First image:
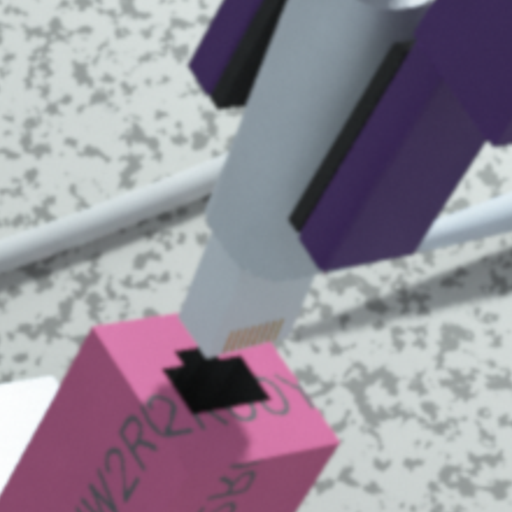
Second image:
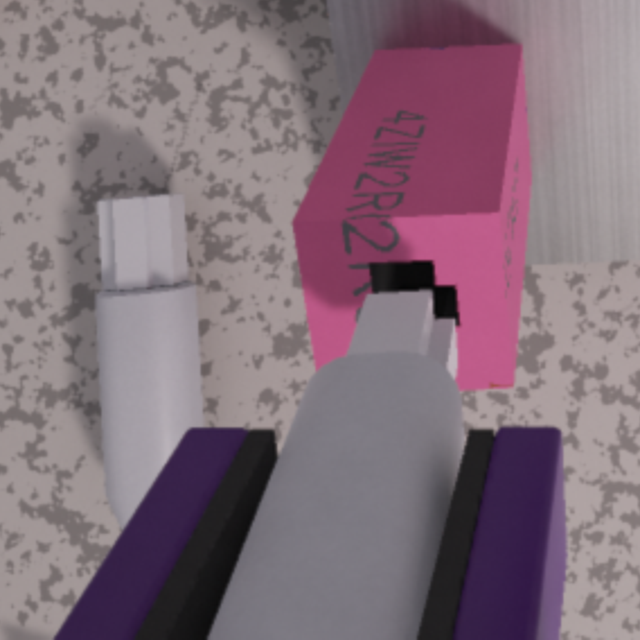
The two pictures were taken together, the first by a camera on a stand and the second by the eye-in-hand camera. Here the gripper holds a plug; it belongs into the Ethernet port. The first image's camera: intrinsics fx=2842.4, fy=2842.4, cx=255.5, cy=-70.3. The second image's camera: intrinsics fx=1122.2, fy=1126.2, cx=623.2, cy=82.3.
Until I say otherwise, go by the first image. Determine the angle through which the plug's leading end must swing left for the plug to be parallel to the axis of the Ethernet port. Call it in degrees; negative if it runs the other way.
6
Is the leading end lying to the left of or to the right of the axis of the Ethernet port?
left
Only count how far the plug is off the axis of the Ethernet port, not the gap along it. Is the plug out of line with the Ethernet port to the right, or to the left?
left
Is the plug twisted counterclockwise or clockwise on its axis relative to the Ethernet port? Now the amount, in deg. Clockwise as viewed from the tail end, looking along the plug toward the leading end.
clockwise, 1 degree
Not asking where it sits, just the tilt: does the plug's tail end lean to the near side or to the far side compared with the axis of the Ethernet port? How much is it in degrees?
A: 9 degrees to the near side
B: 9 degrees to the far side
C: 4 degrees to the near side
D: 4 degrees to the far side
C
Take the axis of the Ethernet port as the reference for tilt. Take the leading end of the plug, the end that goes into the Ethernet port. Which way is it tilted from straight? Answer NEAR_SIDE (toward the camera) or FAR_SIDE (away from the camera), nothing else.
FAR_SIDE
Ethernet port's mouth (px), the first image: x=216, y=384
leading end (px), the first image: x=232, y=328
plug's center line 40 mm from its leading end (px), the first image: x=340, y=69
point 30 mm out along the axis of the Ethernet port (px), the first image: x=325, y=202
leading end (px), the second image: x=403, y=342
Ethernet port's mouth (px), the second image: x=406, y=308
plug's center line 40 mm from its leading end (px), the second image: x=337, y=612
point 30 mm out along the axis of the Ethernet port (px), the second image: x=358, y=500
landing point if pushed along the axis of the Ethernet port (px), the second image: x=414, y=296
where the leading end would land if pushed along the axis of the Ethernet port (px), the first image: x=202, y=379
